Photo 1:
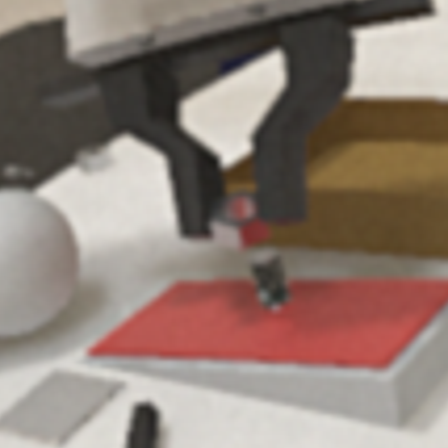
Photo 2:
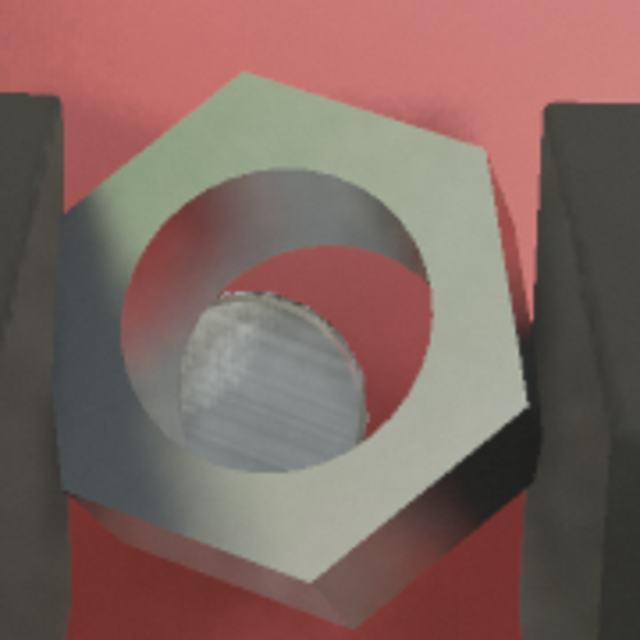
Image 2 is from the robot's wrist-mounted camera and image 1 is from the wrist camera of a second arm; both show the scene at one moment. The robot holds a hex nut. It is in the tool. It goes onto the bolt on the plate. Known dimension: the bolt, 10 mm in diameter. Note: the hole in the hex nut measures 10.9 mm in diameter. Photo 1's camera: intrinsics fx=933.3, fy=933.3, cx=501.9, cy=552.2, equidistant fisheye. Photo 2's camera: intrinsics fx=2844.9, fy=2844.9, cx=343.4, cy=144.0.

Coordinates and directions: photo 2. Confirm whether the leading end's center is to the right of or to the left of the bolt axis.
right
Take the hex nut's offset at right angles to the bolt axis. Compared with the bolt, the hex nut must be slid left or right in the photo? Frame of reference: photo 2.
Left
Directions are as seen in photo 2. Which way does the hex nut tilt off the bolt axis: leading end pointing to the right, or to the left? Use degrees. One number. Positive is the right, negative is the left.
11
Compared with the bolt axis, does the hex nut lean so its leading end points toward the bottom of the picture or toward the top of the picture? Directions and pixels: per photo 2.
down
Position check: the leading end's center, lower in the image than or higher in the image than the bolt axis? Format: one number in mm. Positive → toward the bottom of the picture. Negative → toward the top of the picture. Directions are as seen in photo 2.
-1.5
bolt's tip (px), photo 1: (262, 255)
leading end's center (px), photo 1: (243, 231)
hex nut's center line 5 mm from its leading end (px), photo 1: (241, 218)
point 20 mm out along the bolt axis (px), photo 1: (244, 193)
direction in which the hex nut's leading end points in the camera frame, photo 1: [-0.04, 0.52, 0.85]
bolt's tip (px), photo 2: (245, 415)
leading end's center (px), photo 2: (321, 384)
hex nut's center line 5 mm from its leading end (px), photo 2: (295, 346)
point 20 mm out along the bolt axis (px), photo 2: (234, 441)
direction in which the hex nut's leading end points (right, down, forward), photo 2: [0.18, 0.35, 0.92]
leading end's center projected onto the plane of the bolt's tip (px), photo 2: (319, 377)
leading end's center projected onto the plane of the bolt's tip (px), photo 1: (252, 259)
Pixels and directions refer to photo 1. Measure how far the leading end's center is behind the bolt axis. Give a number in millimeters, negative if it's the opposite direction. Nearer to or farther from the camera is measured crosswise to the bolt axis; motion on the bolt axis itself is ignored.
-0.3
